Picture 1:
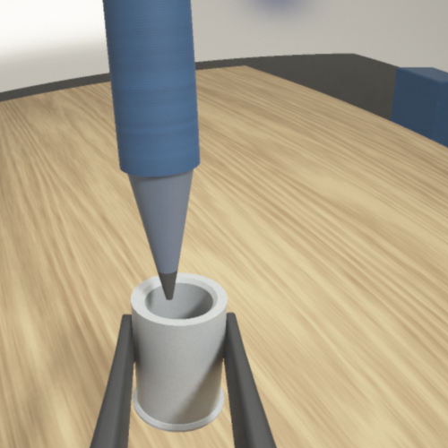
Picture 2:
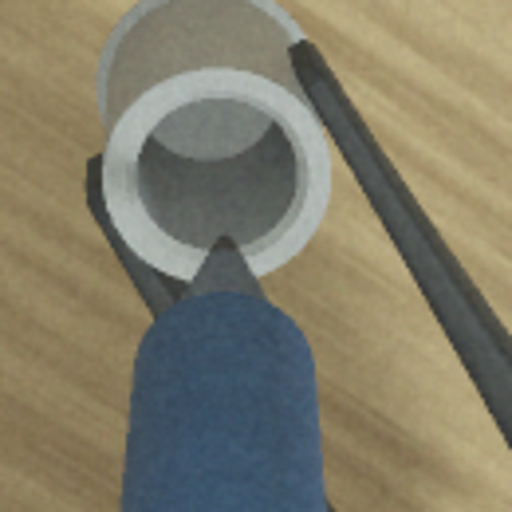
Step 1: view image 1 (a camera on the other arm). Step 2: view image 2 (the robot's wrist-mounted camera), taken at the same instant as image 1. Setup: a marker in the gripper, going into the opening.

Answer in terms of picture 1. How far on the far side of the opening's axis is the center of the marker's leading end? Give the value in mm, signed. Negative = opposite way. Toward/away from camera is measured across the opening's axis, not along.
-6.4
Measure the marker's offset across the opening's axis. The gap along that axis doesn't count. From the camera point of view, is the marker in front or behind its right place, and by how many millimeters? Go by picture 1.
In front, 6.4 mm
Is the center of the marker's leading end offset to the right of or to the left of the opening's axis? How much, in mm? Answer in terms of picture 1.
2.7 mm left
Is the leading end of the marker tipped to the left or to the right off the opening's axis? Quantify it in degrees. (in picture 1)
3 degrees right
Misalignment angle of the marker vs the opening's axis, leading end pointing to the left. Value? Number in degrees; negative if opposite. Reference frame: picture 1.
-3
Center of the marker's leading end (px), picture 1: (169, 298)
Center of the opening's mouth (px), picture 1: (179, 297)
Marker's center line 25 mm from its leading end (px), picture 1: (163, 212)
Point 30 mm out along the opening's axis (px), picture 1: (178, 197)
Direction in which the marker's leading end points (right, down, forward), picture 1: [0.08, 0.87, 0.49]
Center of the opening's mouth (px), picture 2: (217, 178)
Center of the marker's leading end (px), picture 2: (224, 242)
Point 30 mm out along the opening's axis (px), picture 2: (226, 266)
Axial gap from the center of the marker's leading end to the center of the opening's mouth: 3.7 mm
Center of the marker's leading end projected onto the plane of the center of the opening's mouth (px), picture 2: (223, 231)
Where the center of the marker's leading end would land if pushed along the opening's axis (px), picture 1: (169, 309)
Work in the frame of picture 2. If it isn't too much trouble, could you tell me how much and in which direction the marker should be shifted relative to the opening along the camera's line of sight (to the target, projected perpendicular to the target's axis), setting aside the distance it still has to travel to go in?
6.9 mm toward the camera
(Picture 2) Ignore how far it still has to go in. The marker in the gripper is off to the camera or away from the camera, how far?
Away from the camera, 6.9 mm.
